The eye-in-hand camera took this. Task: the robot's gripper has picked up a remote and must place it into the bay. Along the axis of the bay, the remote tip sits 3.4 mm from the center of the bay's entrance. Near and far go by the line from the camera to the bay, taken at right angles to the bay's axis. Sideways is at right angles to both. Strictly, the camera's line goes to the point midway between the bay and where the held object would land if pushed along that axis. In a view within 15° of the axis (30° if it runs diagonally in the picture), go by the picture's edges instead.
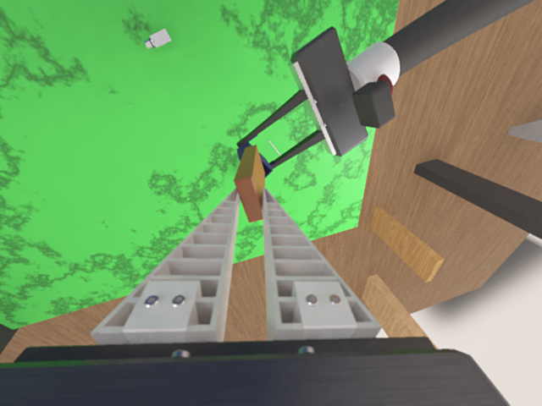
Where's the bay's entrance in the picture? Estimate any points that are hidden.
(256, 165)
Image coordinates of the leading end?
(255, 160)
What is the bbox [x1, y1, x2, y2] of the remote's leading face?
[246, 145, 263, 174]
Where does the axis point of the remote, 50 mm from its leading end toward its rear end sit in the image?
(253, 173)
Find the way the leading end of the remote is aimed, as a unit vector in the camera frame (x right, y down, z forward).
[-0.03, -0.46, 0.89]
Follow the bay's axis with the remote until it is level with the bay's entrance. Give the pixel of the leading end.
(255, 159)
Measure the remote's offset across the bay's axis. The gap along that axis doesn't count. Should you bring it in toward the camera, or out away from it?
Out away from it
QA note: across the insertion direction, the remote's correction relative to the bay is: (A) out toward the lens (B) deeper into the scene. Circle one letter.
B
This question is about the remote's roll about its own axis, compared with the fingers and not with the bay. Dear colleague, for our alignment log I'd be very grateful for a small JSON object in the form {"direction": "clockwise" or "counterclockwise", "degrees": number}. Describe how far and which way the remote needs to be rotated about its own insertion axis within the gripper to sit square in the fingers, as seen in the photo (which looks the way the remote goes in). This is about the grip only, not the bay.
{"direction": "clockwise", "degrees": 19.0}
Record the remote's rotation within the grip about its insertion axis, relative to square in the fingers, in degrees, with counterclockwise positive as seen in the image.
+19.0°
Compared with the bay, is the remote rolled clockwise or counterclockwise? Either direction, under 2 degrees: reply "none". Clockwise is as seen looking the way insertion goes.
clockwise
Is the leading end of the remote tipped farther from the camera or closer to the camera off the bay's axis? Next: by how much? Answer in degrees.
farther, 6.5 degrees
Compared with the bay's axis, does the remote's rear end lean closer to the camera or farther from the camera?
closer
